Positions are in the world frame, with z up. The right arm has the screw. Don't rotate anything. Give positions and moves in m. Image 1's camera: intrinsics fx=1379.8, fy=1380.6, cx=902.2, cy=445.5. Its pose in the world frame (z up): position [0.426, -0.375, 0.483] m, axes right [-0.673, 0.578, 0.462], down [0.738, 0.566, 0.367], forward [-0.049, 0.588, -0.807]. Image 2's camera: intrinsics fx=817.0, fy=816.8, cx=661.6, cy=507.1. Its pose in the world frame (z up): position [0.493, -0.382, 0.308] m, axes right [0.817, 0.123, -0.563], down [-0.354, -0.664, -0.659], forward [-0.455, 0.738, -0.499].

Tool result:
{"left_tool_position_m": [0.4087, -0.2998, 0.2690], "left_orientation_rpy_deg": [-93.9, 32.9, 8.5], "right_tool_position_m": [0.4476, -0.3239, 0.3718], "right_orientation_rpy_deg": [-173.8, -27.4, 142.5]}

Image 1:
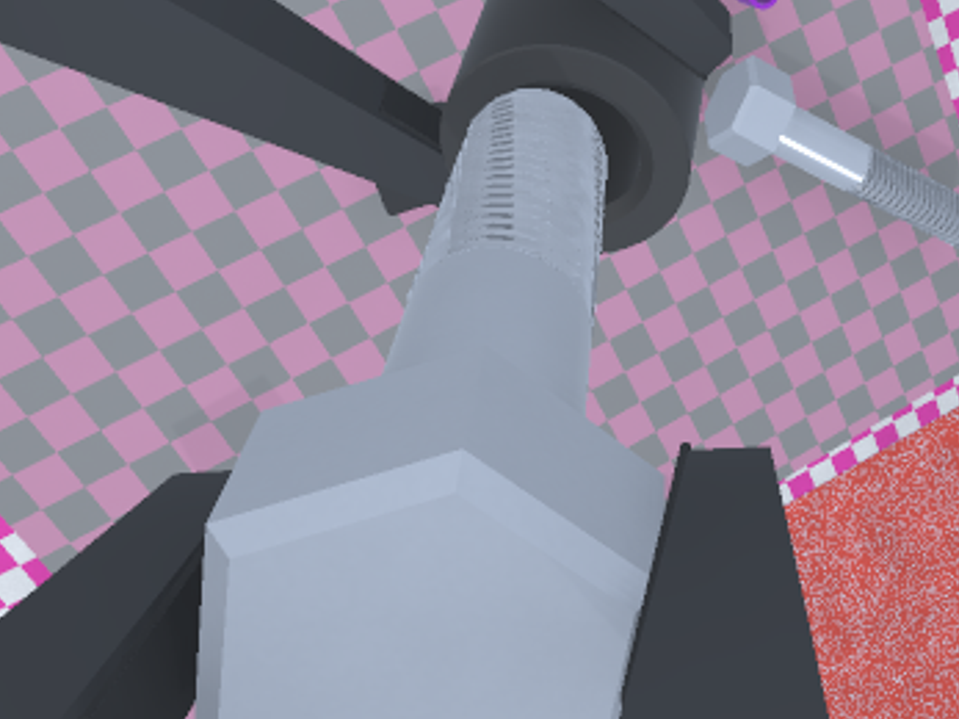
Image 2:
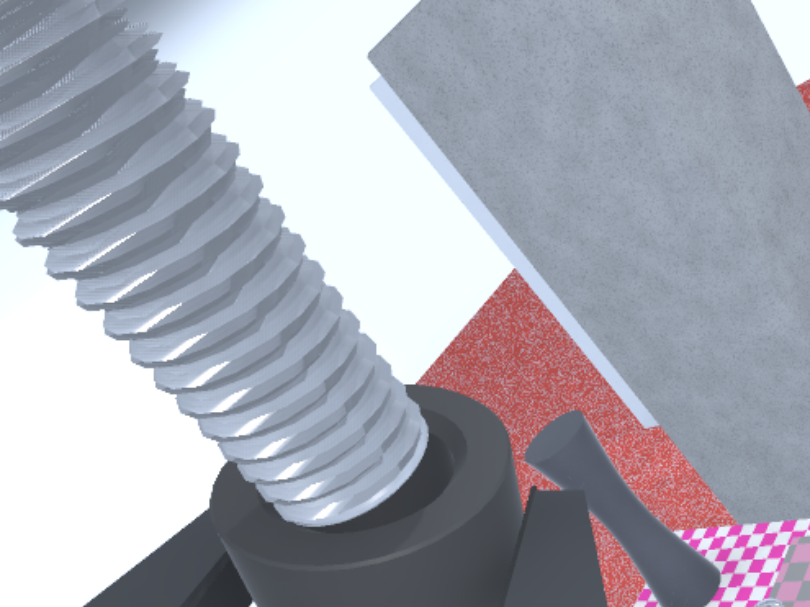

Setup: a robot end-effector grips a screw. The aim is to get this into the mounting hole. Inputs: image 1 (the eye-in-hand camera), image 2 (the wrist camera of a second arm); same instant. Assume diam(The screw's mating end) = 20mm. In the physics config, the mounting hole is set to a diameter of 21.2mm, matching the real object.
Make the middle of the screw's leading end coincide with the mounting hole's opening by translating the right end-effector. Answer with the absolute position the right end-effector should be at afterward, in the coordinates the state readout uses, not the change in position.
[0.4450, -0.3200, 0.3702]

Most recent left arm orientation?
[-93.9, 32.9, 8.5]

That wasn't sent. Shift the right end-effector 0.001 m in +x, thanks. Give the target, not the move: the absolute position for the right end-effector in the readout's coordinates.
[0.4486, -0.3239, 0.3718]
